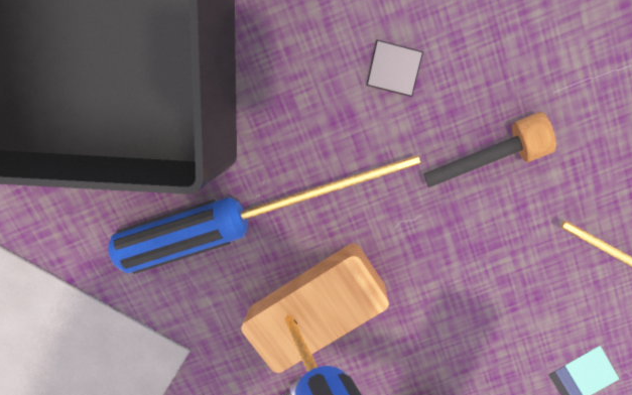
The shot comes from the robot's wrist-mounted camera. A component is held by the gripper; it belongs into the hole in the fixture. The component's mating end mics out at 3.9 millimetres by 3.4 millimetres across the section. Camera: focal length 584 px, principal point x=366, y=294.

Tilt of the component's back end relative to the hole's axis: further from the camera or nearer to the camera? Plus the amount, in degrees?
nearer, 8.6 degrees
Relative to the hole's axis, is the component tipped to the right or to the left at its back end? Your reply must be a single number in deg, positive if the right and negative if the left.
11.2
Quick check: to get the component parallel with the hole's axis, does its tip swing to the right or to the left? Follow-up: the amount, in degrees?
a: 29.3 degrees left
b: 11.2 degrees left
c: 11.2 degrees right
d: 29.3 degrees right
c
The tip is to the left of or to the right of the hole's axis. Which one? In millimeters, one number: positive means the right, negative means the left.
-2.2
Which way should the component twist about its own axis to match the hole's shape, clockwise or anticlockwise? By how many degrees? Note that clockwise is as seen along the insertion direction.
Unclear from this view: somewhere between 10.0 degrees clockwise and 20.0 degrees anticlockwise. I'd look again from closer, or from another side.
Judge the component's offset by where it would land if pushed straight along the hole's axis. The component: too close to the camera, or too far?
Too close
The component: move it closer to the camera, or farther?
Farther
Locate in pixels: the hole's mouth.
x=292, y=323
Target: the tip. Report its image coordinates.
x=288, y=318
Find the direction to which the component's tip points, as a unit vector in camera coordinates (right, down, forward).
[-0.26, -0.24, 0.94]
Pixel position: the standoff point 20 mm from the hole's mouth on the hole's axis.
x=288, y=341
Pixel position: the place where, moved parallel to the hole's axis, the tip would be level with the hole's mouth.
x=288, y=318
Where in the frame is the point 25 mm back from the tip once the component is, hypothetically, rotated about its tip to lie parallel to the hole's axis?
x=283, y=341
